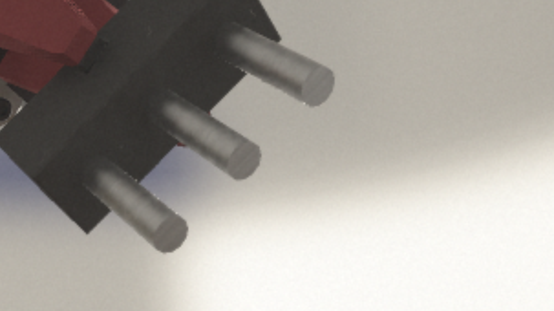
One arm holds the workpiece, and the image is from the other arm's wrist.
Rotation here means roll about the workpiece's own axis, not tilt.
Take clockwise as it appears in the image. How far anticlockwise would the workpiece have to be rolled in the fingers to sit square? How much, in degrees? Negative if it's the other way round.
+14
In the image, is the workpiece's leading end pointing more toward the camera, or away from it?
Toward
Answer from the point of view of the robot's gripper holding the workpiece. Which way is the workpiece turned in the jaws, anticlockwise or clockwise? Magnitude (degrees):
Anticlockwise, 14°
